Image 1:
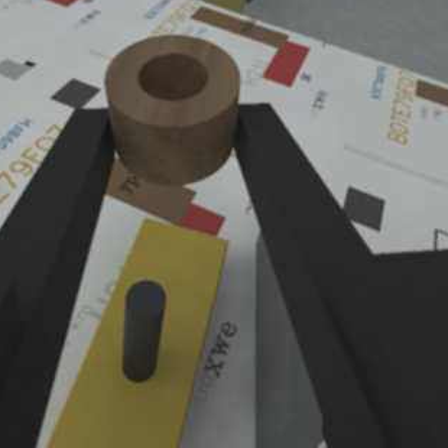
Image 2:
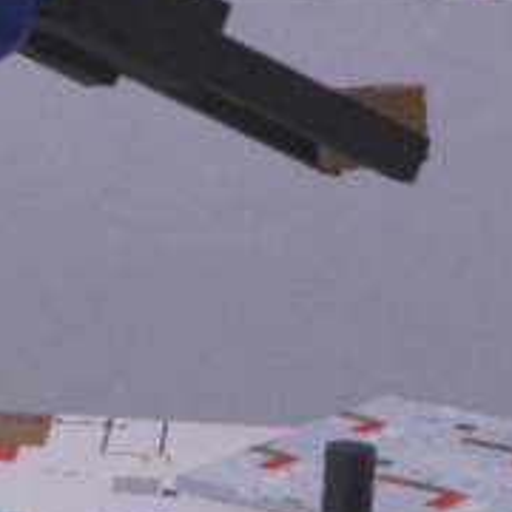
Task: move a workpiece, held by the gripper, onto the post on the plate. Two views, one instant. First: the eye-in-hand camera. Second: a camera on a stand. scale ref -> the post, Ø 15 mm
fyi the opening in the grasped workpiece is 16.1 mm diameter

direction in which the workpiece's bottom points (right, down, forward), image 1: [-0.06, 0.71, 0.70]
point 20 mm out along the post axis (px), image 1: (148, 269)
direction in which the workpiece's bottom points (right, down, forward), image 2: [0.08, 0.99, 0.12]
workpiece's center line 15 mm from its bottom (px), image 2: (370, 111)
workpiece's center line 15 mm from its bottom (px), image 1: (173, 95)
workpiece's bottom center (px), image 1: (175, 136)
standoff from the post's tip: 83.9 mm
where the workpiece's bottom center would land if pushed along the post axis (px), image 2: (354, 450)
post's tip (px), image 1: (145, 298)
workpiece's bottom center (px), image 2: (374, 163)
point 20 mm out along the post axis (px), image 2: (355, 380)
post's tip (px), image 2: (351, 446)
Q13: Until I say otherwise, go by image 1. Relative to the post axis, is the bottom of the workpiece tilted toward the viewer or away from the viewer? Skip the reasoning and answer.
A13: away
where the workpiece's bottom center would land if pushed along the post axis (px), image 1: (155, 300)
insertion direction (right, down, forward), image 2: [-0.04, 0.98, 0.18]
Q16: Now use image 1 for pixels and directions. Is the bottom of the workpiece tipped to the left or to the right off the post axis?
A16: right
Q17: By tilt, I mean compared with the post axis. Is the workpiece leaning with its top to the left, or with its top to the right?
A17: Top to the left
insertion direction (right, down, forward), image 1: [-0.15, 0.77, 0.62]
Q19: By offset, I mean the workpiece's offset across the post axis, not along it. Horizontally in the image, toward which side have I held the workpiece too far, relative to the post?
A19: The right.
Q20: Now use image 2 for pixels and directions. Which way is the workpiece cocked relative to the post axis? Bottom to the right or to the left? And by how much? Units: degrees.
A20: 7° right
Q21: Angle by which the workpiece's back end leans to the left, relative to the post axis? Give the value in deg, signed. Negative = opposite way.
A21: 7
